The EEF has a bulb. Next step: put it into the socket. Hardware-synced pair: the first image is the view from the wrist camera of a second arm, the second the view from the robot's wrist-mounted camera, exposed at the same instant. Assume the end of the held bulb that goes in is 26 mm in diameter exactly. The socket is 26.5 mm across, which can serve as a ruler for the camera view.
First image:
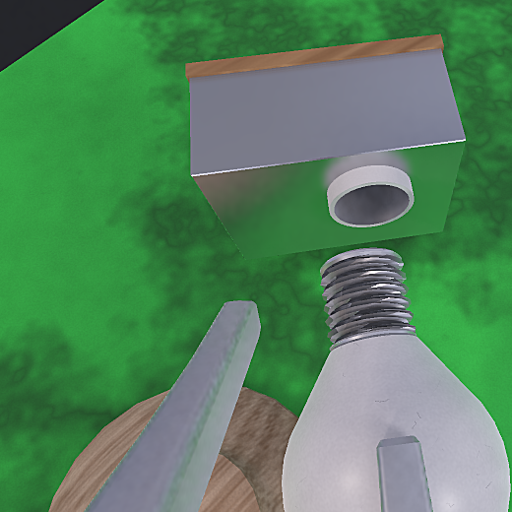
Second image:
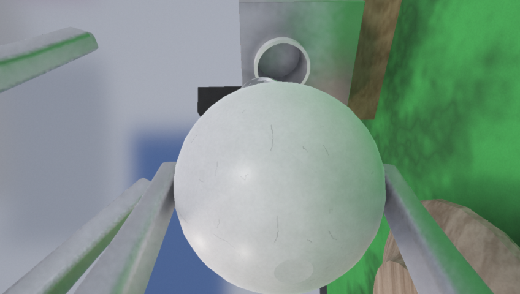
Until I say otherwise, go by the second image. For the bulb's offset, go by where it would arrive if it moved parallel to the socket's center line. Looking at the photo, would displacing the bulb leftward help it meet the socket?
No
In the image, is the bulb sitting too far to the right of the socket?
No
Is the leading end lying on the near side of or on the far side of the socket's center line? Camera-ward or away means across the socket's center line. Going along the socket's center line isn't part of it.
far side
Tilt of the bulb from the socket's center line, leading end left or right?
left
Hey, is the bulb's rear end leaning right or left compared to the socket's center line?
right
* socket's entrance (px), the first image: [371, 206]
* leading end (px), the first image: [360, 264]
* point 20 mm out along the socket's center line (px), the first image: [380, 257]
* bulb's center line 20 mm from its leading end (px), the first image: [371, 327]
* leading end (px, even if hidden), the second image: [262, 102]
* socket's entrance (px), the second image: [282, 69]
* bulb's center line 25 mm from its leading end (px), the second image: [267, 127]
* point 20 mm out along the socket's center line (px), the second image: [286, 82]
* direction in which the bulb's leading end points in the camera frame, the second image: [-0.07, -0.53, 0.85]
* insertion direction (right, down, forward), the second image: [-0.04, -0.54, 0.84]
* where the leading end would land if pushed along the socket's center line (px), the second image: [260, 82]
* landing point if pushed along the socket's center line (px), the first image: [349, 190]
